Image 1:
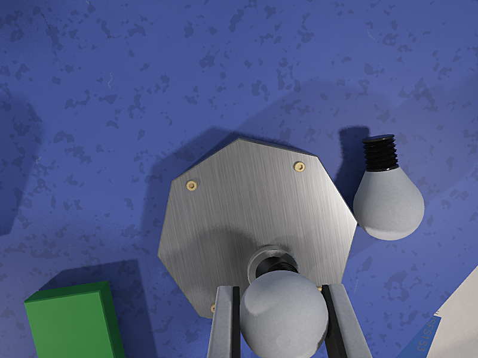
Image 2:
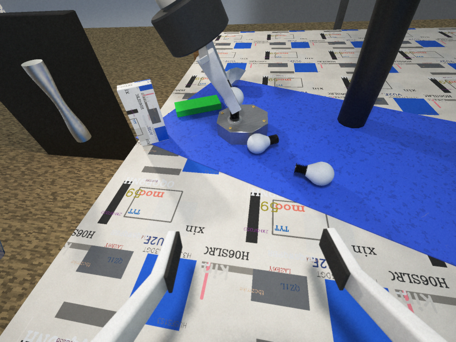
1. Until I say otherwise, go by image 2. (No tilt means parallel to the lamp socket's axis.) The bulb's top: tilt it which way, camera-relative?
Toward the camera.
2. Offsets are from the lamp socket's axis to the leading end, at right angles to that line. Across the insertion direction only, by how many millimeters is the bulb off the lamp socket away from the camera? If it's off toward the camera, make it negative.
-3.3 mm
